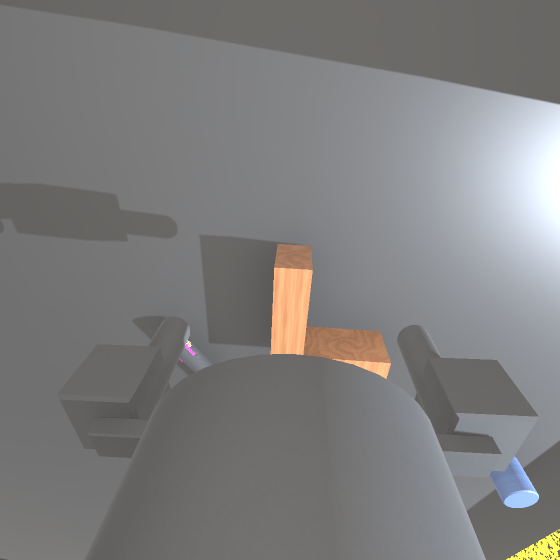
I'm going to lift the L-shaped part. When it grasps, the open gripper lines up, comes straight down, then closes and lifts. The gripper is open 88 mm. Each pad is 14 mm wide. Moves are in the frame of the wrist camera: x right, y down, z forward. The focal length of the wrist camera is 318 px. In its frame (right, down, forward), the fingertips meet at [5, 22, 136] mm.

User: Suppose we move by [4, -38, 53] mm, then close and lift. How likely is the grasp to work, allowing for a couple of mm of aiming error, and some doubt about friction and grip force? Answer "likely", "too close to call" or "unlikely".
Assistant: too close to call
